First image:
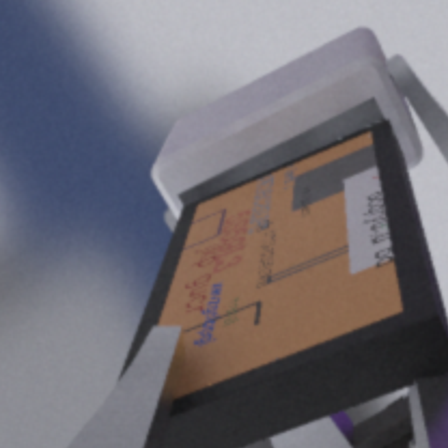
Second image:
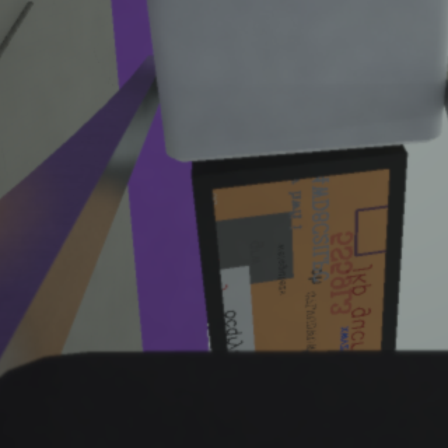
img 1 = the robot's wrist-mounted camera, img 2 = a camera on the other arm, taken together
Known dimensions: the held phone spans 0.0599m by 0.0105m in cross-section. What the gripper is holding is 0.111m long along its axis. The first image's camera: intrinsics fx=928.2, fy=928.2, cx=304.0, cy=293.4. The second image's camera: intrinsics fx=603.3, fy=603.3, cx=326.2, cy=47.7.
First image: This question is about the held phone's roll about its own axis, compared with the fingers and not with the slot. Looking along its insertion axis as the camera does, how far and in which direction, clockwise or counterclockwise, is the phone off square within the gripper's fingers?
It's 24° counterclockwise off square in the fingers.
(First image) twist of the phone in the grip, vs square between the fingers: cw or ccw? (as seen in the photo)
ccw
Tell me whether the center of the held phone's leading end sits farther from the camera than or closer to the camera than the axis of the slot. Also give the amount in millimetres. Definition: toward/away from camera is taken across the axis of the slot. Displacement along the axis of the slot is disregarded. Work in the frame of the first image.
Farther, 1.1 mm
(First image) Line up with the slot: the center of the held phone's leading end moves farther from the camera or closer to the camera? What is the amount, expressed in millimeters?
Closer, 1.1 mm
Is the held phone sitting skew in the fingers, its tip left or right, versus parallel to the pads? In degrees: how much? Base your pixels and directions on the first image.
0 degrees
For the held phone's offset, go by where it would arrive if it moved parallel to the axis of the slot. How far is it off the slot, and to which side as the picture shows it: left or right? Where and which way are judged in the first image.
2.8 mm to the right
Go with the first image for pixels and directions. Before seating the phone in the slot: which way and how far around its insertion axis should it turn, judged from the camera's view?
counterclockwise 3°
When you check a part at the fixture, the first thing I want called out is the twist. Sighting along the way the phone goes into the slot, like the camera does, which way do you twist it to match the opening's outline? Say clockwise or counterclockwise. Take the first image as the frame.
counterclockwise
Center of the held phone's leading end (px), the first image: (291, 180)
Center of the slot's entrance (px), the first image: (282, 165)
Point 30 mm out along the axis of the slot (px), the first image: (278, 203)
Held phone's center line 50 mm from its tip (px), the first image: (285, 255)
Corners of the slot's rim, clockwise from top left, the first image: (176, 194), (374, 96), (392, 134), (197, 228)
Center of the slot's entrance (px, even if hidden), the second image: (304, 120)
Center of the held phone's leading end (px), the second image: (300, 153)
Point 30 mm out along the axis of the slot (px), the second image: (306, 207)
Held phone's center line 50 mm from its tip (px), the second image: (303, 287)
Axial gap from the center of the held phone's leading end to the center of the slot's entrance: 9.0 mm
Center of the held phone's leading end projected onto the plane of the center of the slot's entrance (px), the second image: (299, 125)
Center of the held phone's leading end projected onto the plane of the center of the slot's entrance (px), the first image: (292, 169)
